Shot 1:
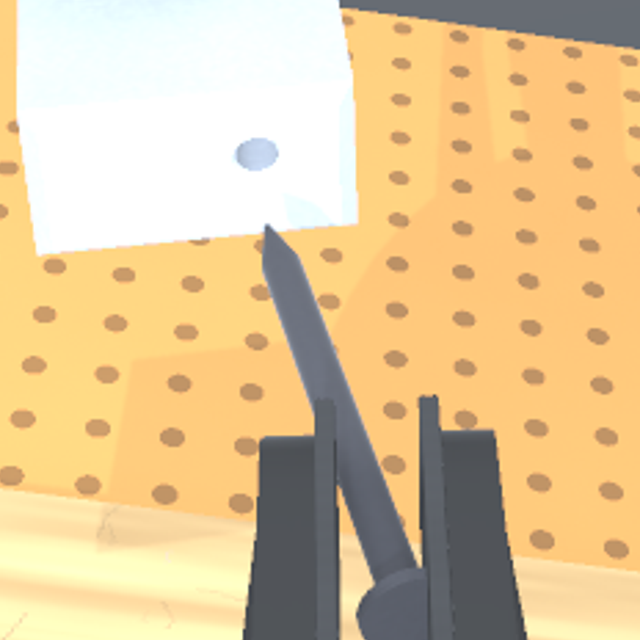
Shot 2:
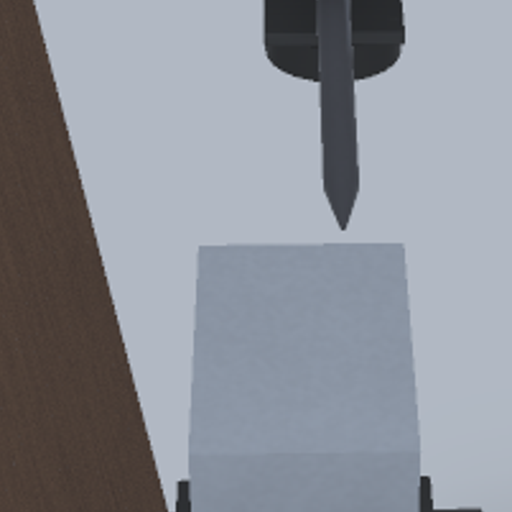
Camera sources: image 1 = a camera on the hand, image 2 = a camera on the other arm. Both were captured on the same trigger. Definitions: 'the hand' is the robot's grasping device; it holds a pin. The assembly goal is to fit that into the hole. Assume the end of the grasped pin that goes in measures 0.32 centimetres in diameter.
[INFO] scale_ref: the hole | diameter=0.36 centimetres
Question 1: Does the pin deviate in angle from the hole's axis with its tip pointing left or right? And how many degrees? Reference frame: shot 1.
9° left
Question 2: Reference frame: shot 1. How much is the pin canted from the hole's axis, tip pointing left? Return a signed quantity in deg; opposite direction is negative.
9
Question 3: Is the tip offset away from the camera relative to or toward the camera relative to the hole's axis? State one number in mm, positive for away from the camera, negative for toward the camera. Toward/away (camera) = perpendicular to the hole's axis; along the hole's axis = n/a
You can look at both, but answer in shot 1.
-1.8
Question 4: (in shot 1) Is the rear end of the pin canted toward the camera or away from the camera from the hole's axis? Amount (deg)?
1° away
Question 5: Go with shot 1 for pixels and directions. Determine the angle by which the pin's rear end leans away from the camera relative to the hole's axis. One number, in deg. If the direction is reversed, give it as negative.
1
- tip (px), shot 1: (266, 226)
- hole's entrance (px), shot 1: (257, 157)
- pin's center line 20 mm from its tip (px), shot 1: (332, 402)
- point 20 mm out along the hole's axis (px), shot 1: (277, 322)
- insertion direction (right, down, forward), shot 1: [-0.13, -0.57, 0.81]
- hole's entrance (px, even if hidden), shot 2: (325, 312)
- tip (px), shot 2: (343, 228)
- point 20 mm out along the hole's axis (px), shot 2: (320, 163)
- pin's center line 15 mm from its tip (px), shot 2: (337, 105)
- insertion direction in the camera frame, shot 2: [0.03, 0.56, -0.83]
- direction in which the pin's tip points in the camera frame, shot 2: [0.04, 0.68, -0.73]
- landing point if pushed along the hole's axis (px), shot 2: (346, 312)
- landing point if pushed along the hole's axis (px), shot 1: (256, 141)
